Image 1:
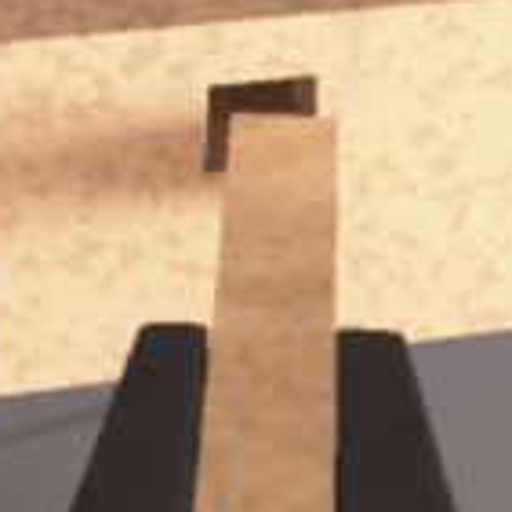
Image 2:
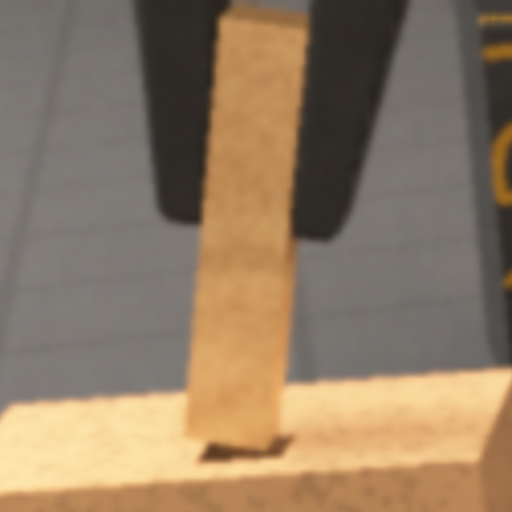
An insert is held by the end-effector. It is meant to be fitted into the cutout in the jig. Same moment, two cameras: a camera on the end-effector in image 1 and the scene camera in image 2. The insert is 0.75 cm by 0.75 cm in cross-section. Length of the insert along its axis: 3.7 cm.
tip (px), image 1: (283, 157)
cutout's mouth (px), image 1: (260, 125)
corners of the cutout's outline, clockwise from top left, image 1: (206, 86), (316, 75), (312, 162), (206, 174)
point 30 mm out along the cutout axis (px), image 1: (352, 475)
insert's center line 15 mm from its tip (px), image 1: (275, 315)
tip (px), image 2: (231, 433)
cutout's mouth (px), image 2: (245, 449)
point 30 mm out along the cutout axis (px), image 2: (203, 107)
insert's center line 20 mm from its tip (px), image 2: (252, 211)
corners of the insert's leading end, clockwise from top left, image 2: (198, 415), (279, 428), (265, 450), (183, 438)
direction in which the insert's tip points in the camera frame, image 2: [-0.11, 0.90, 0.42]
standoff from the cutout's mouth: 1 mm
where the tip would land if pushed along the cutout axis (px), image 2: (233, 443)
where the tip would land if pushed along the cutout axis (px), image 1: (280, 148)

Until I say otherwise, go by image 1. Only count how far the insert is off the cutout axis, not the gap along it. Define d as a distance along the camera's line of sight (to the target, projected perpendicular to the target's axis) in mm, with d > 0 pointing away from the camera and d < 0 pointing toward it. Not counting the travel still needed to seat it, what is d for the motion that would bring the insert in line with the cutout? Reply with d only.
-3

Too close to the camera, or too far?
Too far.

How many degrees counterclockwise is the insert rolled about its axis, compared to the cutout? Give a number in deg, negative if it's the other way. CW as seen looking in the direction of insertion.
0

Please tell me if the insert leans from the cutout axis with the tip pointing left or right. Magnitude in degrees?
12° right

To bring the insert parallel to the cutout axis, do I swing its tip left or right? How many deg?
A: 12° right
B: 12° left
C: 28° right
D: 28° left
B

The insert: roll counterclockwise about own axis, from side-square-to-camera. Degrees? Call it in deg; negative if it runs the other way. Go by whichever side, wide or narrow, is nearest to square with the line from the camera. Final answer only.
1

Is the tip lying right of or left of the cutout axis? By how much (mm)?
1 mm right

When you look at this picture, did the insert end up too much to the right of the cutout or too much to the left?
right

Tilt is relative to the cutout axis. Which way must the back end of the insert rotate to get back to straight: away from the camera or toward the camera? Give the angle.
Away from the camera, 4°

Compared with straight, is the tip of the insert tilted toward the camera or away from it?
The tip is tilted 4° away from the camera.
